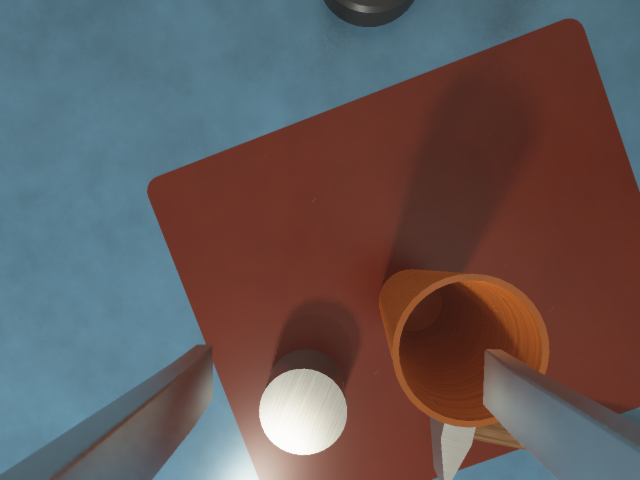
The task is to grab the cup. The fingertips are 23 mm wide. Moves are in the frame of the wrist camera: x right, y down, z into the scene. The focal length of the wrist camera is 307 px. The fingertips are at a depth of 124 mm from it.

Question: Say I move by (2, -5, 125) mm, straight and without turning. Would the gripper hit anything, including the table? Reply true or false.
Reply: false

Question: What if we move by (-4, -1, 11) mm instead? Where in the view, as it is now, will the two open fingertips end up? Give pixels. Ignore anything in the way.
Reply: (212, 359) and (460, 363)

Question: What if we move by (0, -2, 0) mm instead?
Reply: (212, 368) and (483, 373)

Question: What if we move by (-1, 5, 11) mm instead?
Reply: (219, 373) and (468, 378)

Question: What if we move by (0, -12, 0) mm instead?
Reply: (212, 343) and (483, 348)

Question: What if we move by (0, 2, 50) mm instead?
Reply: (243, 337) and (436, 340)

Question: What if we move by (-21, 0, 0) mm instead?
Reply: (160, 372) and (430, 377)

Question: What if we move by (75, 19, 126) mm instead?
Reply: (358, 329) and (493, 331)
